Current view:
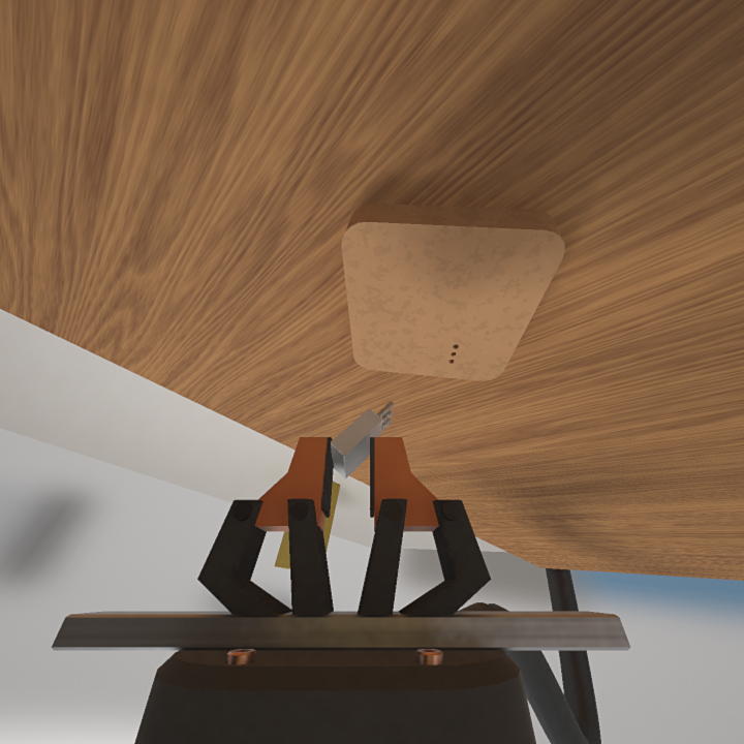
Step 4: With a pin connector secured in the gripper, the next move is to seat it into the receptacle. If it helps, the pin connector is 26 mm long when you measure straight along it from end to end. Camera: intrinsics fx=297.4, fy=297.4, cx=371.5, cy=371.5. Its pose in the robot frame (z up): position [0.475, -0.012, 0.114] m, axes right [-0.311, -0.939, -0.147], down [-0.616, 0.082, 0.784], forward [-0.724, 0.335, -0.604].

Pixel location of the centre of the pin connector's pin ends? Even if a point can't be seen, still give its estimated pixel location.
(390,412)
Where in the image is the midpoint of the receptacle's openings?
(453,354)
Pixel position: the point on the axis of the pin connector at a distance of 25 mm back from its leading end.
(340,460)
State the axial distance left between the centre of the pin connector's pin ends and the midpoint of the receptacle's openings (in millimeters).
40.1 mm
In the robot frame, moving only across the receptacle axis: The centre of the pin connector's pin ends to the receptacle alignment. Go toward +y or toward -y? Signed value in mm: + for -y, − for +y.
20.7
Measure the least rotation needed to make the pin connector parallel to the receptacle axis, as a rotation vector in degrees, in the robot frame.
[30, -16, 0]
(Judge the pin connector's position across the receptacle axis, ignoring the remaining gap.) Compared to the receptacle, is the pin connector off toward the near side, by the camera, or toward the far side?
Toward the near side, 12.8 mm.
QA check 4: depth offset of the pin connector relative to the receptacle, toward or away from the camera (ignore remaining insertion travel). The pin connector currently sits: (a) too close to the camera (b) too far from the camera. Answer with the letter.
a
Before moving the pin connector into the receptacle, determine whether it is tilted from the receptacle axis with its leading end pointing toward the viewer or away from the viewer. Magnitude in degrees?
Away, 11.1°
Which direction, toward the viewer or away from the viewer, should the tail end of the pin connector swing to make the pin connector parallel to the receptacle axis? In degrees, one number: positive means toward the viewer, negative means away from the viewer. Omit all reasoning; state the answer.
-11.1
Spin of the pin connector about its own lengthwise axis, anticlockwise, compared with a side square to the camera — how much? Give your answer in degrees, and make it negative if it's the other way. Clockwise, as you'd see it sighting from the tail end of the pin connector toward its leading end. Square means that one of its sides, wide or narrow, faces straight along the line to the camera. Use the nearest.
20.8
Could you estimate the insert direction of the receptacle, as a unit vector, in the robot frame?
[0.00, 0.00, -1.00]
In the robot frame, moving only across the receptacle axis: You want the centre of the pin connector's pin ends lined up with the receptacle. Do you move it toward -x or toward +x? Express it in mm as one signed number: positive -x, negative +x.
17.3
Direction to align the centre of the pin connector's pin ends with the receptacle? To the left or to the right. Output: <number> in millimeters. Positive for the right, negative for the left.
23.8
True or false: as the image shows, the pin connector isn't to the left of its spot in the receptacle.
False
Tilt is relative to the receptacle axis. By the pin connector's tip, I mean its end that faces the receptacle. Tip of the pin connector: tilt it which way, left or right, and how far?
32.2° to the left
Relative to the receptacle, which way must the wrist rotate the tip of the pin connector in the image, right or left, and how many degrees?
Left, 32.2 degrees
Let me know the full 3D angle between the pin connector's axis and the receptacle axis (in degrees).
33.9°
